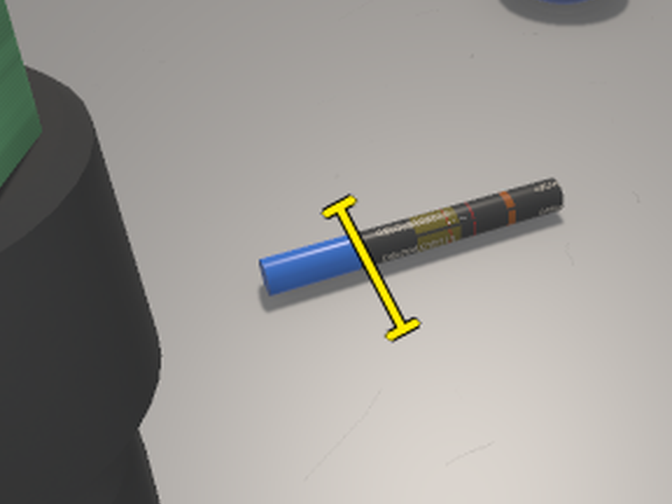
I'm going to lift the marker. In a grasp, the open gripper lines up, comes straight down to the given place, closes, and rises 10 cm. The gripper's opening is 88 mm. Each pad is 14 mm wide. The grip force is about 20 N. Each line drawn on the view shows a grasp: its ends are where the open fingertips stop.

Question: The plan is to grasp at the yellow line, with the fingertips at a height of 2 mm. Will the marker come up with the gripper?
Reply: Yes.
